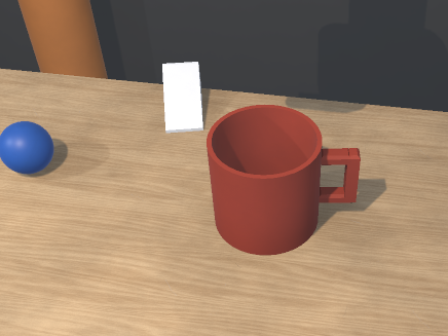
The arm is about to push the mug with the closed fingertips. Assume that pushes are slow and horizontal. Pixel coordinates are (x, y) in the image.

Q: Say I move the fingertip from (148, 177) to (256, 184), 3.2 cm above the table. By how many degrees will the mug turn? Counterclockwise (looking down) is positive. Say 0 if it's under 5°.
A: 0
